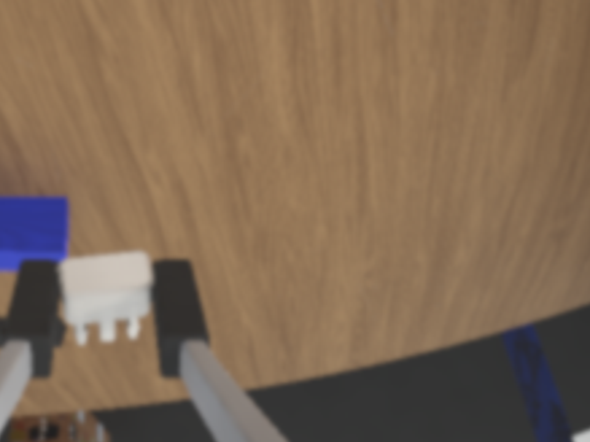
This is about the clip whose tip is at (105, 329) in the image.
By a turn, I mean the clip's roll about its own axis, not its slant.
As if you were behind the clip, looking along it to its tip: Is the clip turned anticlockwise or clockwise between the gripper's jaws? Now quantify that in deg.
Anticlockwise, 7 deg
